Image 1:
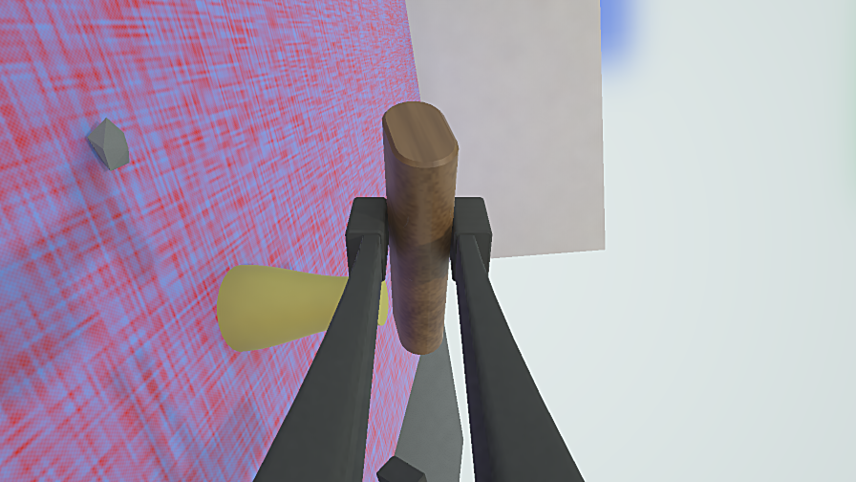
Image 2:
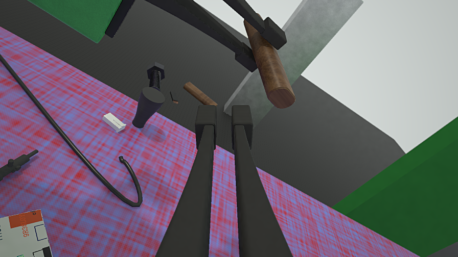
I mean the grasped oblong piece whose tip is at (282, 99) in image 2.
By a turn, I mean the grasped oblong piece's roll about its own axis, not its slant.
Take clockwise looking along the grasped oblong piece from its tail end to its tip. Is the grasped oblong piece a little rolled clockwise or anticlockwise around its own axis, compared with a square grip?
anticlockwise

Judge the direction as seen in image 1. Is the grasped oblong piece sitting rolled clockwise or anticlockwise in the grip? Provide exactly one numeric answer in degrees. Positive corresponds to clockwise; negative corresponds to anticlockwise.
-14

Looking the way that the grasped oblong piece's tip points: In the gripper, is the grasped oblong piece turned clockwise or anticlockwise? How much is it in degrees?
14° anticlockwise

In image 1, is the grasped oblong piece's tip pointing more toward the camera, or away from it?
away

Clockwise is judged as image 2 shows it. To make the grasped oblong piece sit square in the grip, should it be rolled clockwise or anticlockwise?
anticlockwise
